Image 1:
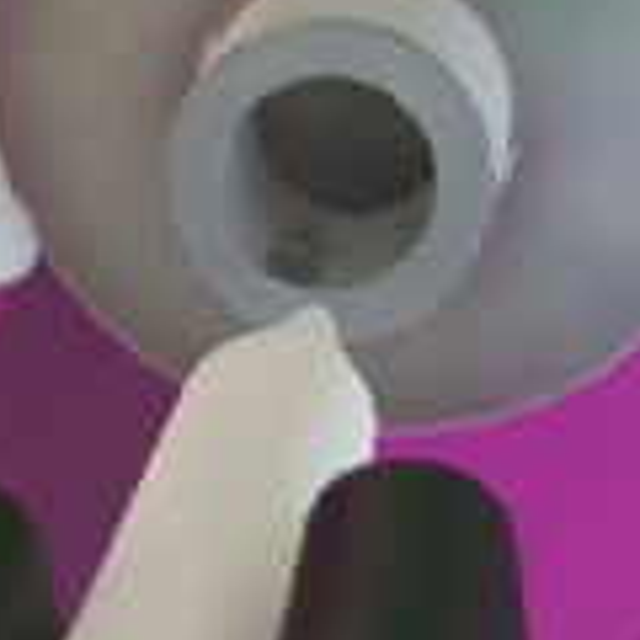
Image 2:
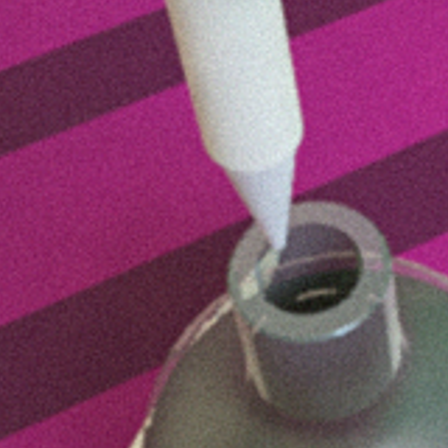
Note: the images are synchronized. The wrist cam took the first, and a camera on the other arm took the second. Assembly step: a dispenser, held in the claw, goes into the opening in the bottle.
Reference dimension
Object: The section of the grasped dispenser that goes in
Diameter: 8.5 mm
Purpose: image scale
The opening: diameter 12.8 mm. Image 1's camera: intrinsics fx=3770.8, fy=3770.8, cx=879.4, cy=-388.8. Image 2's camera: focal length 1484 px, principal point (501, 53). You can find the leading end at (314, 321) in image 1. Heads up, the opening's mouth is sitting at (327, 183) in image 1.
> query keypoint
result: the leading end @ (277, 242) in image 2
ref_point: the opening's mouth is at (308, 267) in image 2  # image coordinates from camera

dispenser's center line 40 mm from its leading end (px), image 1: (229, 554)
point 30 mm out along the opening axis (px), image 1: (273, 316)
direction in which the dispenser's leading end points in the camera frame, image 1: [-0.05, -0.07, 1.00]
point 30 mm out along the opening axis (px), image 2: (278, 113)
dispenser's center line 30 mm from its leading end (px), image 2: (239, 70)
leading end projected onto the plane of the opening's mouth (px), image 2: (290, 301)
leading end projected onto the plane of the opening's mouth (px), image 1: (335, 264)
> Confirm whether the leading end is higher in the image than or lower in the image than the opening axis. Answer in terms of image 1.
lower
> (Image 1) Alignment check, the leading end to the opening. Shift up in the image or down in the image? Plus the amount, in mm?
up, 5 mm
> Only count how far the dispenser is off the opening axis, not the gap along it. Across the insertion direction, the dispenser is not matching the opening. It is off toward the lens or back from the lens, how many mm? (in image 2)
Toward the lens, 4 mm.
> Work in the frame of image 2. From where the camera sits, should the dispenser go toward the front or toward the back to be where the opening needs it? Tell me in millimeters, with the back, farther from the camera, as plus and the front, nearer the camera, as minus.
+4 mm
